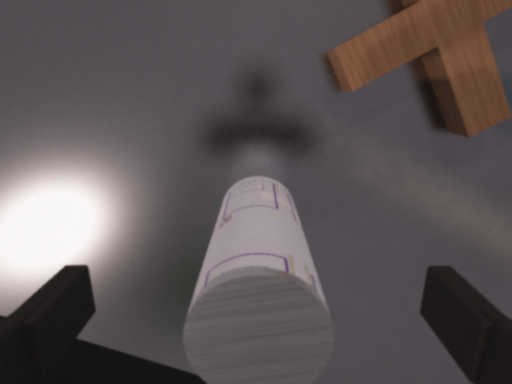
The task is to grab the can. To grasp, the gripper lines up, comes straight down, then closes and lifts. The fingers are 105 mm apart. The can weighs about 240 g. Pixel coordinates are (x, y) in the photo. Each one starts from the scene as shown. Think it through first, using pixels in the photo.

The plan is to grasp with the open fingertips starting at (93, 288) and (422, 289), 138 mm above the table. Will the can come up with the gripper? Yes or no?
Way in: clear.
Between the pads: nothing. They close 4 mm short of it.
Answer: No

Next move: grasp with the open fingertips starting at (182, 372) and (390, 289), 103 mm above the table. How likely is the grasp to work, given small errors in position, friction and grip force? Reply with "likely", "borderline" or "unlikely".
Way in: clear.
The fingers overlap it by 31 mm from their tips.
They meet a corner or a slope.
That's too steep for friction to hold.
Answer: unlikely
